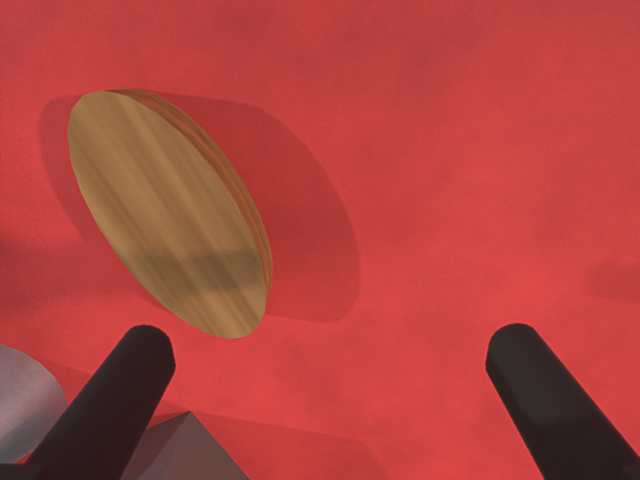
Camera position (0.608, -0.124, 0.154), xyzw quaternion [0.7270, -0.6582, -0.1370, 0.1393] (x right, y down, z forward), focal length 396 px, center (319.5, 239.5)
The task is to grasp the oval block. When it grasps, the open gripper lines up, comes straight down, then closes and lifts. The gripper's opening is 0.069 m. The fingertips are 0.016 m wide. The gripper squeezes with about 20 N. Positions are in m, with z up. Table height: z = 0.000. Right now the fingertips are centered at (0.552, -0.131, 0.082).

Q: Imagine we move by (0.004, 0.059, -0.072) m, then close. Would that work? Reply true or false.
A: true

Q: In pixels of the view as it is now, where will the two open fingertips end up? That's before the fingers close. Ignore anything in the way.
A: (86, 208) and (266, 206)
